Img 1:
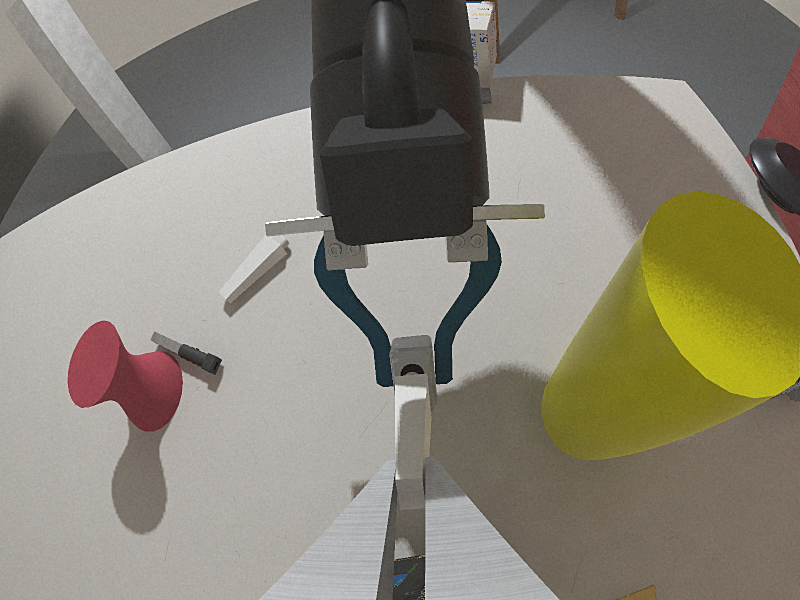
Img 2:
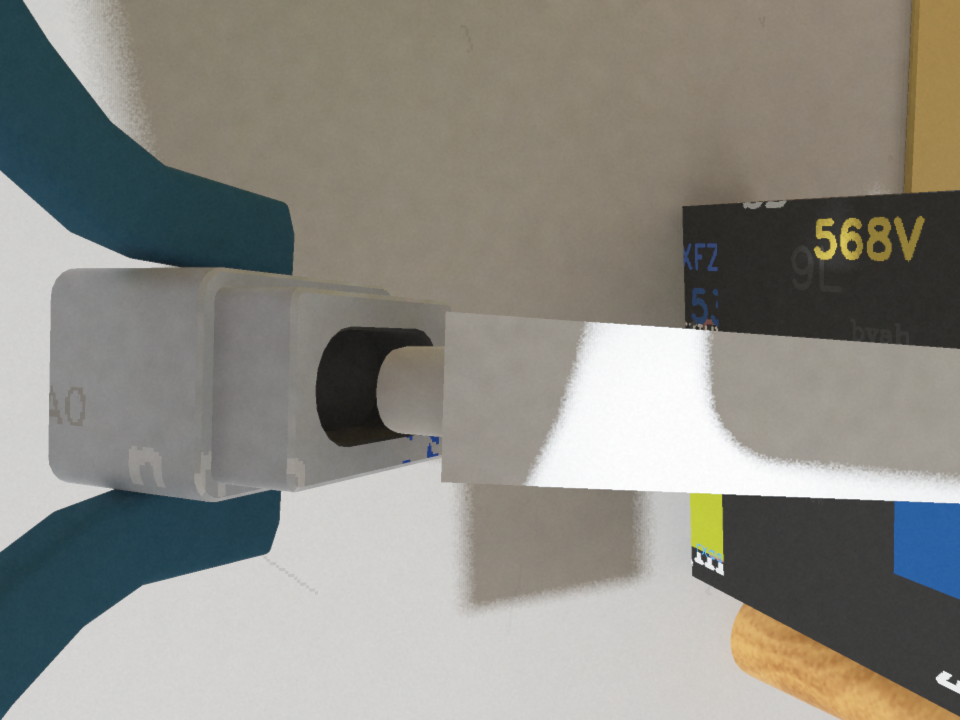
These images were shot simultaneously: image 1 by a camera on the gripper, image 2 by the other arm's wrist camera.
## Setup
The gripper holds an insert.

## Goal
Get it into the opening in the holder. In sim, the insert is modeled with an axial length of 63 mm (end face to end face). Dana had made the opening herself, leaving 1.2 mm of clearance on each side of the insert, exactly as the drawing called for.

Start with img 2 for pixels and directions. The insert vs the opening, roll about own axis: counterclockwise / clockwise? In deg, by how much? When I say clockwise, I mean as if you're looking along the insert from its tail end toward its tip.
0 degrees
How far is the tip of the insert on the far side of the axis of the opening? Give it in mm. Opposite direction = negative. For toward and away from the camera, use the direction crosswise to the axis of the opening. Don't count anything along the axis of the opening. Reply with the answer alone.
0
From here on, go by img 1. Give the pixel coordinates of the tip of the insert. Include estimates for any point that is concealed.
(413, 390)
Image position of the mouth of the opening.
(413, 386)
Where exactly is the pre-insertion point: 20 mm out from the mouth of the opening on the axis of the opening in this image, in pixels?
(413, 409)
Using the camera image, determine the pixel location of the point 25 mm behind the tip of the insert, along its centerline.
(412, 421)
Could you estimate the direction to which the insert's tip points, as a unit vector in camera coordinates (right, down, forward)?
[0.04, -0.21, 0.98]
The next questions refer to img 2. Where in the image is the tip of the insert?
(427, 387)
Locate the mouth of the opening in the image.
(384, 384)
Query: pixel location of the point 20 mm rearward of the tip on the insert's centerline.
(662, 400)
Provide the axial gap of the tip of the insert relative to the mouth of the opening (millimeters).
4
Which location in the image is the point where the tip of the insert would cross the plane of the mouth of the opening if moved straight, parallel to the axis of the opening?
(384, 384)
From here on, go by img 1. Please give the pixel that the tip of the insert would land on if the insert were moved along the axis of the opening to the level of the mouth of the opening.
(413, 386)
